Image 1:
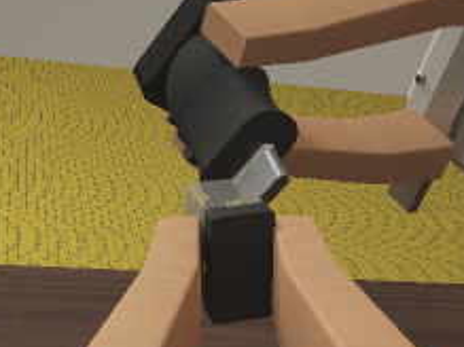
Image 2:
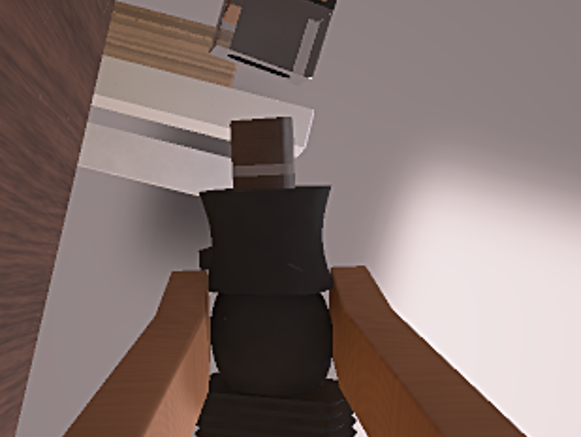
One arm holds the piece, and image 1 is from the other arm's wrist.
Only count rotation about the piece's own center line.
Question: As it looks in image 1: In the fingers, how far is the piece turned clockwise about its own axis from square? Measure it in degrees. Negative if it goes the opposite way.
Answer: 24

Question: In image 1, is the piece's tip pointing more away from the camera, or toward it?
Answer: Toward

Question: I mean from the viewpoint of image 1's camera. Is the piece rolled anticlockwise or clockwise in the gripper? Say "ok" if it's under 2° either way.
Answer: Clockwise

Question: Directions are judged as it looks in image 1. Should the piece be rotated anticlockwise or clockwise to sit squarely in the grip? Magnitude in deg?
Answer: Anticlockwise, 24°
